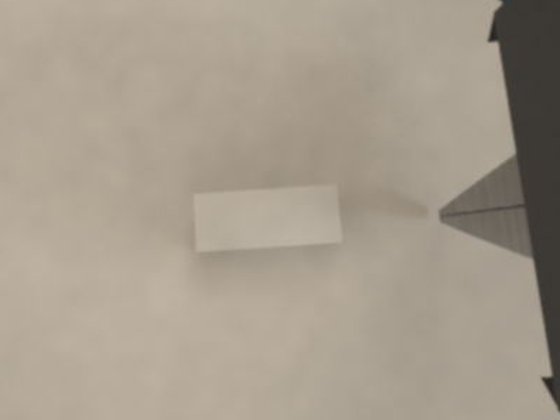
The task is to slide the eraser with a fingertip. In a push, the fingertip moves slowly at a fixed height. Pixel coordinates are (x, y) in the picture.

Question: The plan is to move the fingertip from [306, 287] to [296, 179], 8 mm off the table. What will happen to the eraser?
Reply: It slides, and turns counterclockwise by about 45° (seen from above).

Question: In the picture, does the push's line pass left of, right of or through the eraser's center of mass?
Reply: Right of it

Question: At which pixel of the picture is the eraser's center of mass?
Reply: [266, 218]

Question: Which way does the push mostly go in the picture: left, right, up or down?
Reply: up
